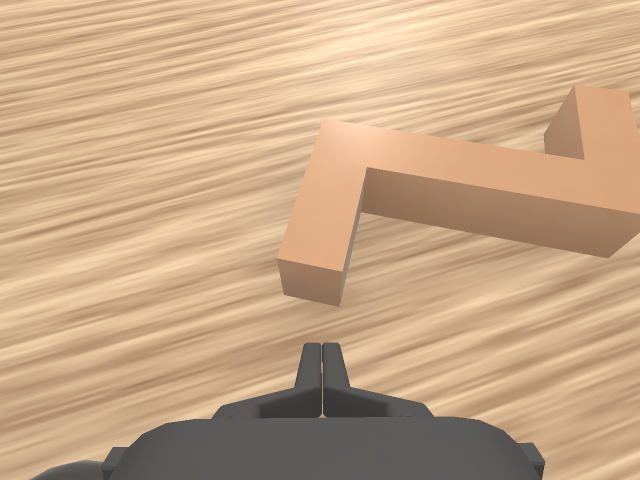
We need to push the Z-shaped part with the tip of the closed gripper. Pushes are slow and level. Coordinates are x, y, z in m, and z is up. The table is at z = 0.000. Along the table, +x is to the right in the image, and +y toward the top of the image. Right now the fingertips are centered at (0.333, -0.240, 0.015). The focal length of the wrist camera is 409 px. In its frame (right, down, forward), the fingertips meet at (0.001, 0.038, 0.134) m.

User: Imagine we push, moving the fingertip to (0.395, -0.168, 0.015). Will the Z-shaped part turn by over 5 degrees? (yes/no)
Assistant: no
